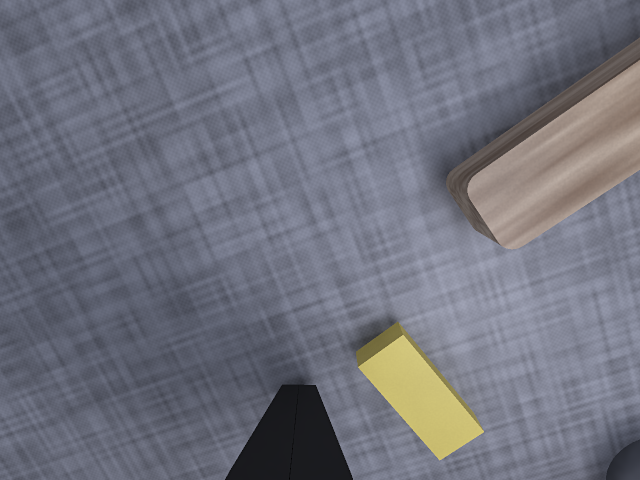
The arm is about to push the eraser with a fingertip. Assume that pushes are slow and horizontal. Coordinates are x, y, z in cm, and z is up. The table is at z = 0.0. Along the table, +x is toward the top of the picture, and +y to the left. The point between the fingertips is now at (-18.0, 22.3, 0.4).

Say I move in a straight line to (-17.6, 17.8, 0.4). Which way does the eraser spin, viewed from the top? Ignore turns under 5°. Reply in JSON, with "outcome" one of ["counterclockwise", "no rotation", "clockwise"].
{"outcome": "clockwise"}
